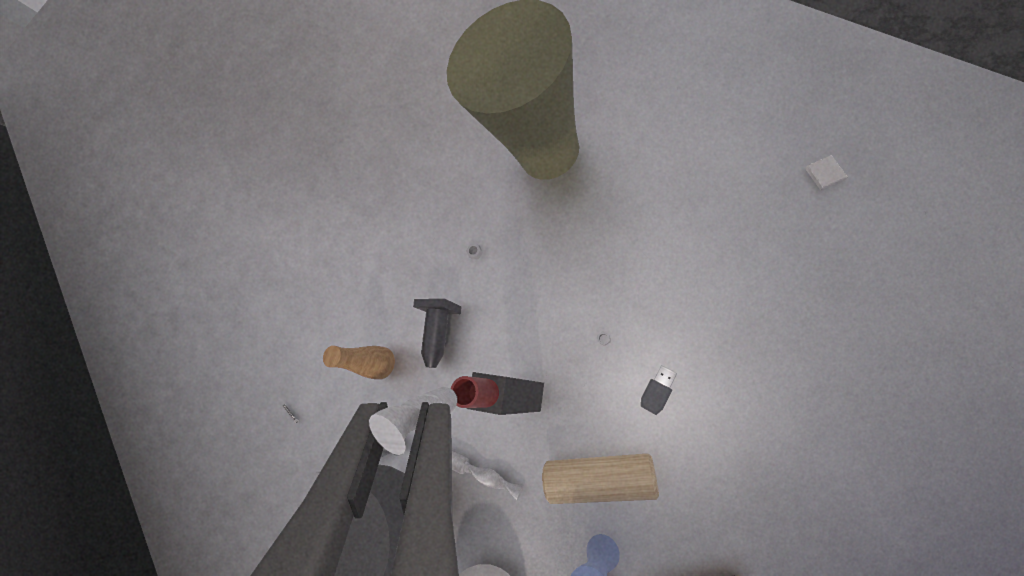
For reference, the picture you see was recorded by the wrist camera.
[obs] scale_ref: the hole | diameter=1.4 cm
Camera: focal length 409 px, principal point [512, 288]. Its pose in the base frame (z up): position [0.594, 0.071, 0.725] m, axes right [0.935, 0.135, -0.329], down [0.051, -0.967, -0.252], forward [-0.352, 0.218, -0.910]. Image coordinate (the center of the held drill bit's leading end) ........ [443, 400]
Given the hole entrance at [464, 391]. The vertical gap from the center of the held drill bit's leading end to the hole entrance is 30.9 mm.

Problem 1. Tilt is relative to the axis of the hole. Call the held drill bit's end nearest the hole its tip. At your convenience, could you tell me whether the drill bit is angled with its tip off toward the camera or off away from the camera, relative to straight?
Away

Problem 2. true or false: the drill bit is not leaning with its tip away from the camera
false

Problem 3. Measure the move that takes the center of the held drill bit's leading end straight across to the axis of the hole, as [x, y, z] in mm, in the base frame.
[-5.1, 4.0, 0.0]

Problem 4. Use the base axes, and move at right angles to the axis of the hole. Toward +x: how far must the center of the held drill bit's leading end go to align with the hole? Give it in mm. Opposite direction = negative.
-5.1

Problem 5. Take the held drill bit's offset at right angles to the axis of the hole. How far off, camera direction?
4.6 mm too close to the camera.

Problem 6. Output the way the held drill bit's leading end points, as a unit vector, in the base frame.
[-0.34, 0.05, -0.94]

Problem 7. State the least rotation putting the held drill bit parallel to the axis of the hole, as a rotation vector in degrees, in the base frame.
[-3, -20, 0]

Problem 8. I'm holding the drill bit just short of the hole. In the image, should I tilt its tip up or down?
Down

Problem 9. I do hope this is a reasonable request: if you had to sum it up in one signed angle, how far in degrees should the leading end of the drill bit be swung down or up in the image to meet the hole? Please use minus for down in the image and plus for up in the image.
-5°

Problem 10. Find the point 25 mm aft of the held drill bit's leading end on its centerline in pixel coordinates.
[433, 406]

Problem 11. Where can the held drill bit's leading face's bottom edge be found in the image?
[443, 411]

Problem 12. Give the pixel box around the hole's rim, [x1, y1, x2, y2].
[452, 378, 475, 405]

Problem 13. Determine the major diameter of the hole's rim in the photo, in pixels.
26 px

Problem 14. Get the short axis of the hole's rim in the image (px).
23 px

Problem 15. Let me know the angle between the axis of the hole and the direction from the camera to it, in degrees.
26 deg

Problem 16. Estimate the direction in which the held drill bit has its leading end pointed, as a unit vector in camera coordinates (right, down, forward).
[0.00, 0.17, 0.98]

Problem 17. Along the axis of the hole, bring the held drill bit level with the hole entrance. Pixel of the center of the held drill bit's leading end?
[471, 400]
